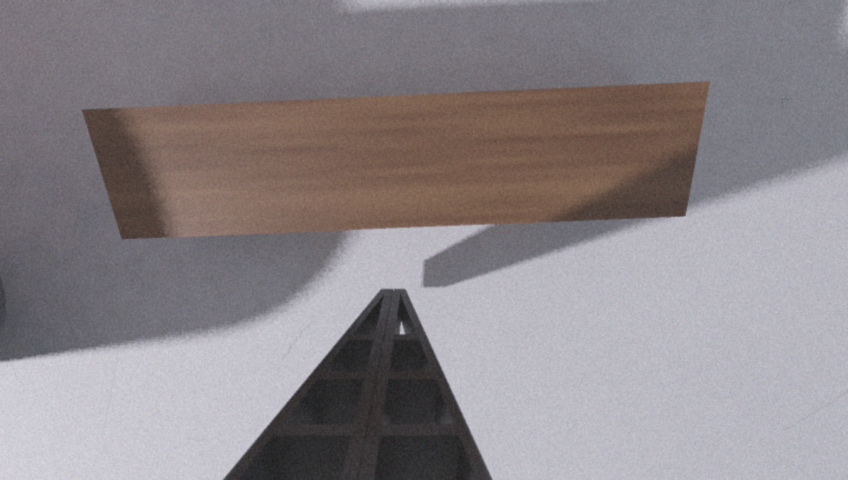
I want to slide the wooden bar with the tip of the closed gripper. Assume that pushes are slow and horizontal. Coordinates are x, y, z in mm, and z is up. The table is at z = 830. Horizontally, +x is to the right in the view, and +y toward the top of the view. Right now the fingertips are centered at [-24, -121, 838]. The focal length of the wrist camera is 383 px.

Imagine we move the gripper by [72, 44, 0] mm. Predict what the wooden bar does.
It slides, and turns counterclockwise by about 10° (seen from above).
